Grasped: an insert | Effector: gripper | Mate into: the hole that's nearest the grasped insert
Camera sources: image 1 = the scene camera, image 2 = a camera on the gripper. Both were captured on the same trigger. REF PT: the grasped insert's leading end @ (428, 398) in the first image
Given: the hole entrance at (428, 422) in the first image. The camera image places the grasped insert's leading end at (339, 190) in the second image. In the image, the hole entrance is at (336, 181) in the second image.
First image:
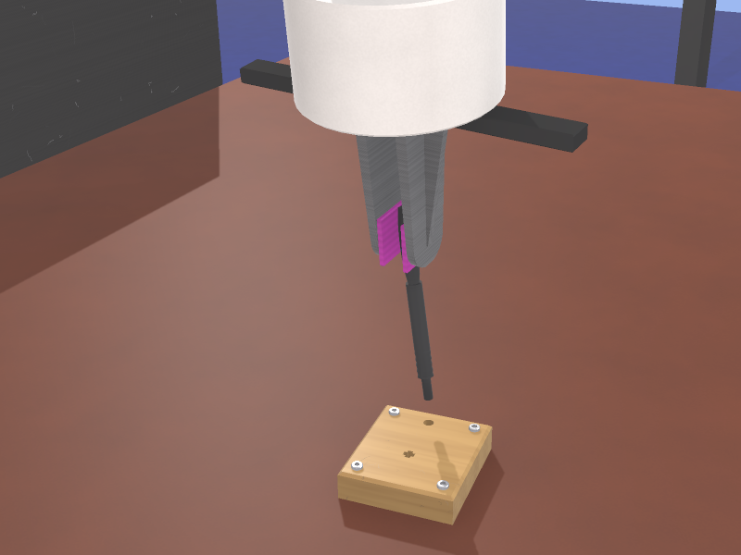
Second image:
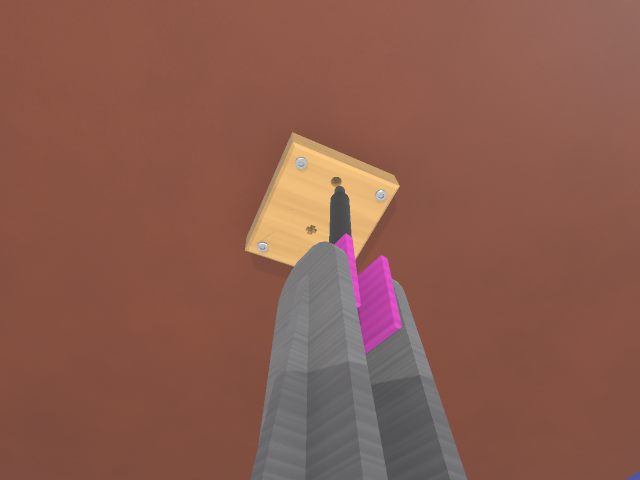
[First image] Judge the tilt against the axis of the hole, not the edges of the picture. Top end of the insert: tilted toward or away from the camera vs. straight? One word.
away
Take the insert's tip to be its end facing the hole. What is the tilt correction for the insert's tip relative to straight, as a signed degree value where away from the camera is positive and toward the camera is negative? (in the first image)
+6°
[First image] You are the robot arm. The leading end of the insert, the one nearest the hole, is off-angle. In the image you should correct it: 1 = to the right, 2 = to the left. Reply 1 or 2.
2
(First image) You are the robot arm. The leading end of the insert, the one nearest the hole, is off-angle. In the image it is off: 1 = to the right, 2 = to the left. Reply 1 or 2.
1
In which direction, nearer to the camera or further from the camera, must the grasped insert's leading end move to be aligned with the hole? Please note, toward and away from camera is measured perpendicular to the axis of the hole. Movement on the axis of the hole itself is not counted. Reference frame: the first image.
Nearer
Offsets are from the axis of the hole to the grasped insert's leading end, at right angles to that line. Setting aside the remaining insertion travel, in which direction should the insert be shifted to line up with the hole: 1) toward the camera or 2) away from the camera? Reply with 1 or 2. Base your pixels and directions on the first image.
1
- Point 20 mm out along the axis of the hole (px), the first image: (428, 378)
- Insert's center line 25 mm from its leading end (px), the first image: (420, 339)
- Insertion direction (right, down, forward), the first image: [0.02, 0.90, 0.44]
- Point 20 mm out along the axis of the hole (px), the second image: (342, 207)
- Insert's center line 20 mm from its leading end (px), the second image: (340, 213)
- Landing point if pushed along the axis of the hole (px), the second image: (336, 178)
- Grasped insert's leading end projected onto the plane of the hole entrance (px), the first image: (428, 420)
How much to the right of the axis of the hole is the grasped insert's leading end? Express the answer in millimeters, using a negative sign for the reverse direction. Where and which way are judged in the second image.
0.4
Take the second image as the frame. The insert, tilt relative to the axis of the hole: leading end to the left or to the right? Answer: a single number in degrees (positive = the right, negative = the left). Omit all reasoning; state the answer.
5
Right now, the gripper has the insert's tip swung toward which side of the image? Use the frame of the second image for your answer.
Right
